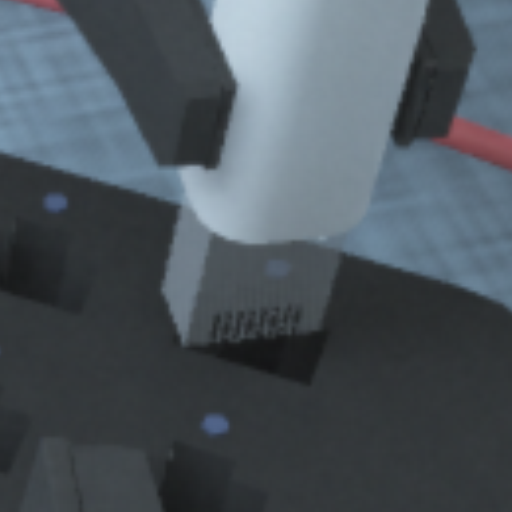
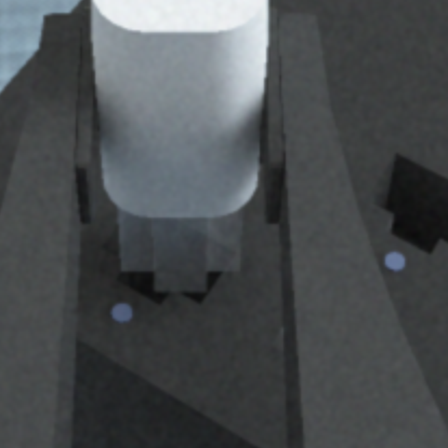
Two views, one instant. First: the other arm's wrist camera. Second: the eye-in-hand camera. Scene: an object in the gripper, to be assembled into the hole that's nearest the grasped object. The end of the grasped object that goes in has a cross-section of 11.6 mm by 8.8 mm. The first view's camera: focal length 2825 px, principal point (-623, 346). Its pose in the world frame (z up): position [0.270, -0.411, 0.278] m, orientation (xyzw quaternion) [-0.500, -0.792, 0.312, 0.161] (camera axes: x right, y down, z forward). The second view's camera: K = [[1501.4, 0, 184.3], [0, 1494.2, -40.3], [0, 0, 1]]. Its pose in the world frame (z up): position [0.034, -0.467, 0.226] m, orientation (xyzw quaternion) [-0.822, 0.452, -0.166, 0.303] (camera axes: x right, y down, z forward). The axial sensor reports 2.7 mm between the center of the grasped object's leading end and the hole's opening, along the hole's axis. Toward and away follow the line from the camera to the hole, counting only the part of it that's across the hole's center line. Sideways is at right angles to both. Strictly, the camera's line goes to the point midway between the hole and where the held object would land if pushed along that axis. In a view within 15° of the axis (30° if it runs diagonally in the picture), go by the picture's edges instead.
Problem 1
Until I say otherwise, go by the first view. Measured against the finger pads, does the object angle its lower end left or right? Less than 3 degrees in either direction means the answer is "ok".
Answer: ok
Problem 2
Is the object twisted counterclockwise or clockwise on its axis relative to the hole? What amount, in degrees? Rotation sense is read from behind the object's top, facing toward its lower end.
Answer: 32 degrees counterclockwise
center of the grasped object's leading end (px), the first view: (239, 311)
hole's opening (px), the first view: (250, 336)
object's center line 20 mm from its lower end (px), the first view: (282, 145)
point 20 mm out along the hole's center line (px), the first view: (294, 174)
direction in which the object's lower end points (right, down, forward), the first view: [0.06, 0.66, 0.75]
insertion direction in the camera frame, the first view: [0.06, 0.66, 0.75]
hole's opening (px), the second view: (168, 250)
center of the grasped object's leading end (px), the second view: (180, 243)
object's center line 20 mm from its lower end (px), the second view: (180, 131)
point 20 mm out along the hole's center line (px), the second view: (166, 140)
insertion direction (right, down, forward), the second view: [0.00, 0.65, 0.76]
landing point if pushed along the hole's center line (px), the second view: (180, 256)
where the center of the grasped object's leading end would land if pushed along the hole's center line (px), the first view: (234, 332)
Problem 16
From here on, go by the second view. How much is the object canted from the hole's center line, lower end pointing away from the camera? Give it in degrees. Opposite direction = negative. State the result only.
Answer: 0
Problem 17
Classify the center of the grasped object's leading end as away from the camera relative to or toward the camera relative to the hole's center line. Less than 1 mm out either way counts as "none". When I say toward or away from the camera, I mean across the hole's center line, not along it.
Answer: none
